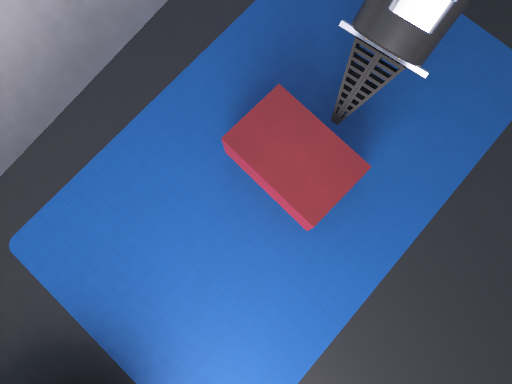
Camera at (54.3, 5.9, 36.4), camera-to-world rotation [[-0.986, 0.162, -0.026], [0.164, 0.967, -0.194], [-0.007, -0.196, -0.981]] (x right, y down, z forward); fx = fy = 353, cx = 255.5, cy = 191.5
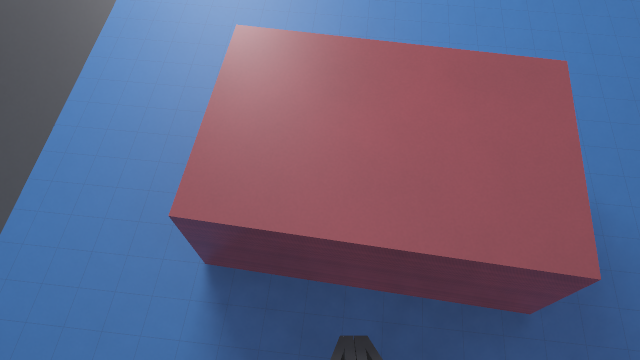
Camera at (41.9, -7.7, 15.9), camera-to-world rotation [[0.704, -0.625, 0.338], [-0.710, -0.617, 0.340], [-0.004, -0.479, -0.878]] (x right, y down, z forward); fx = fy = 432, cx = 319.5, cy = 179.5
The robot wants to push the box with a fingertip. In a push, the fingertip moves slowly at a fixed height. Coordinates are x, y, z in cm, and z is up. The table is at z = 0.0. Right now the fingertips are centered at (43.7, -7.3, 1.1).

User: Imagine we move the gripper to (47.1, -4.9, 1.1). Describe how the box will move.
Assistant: It slides along with almost no turn.

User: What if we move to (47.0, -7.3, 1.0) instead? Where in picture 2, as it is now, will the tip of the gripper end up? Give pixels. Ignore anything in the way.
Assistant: (416, 287)

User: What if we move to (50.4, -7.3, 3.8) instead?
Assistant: (500, 188)

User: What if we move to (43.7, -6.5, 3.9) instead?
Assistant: (336, 323)
